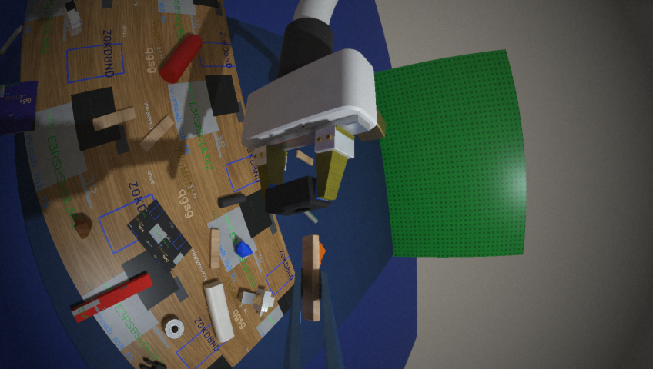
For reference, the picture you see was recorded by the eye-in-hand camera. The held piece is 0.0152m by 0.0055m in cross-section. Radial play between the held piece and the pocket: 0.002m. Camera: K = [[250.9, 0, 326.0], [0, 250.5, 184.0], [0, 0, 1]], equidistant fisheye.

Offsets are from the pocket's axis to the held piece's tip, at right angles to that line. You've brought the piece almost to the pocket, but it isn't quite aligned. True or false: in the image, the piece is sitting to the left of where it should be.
False
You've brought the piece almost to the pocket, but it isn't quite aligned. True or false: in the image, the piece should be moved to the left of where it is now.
True
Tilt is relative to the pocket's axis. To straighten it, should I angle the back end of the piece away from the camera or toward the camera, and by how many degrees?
Away from the camera, 5 degrees
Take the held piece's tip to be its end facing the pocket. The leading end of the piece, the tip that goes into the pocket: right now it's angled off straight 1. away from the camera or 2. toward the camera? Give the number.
1
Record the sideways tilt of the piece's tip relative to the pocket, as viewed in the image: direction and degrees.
Right, 5°
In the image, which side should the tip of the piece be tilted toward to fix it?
Left
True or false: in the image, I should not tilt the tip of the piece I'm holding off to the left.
False
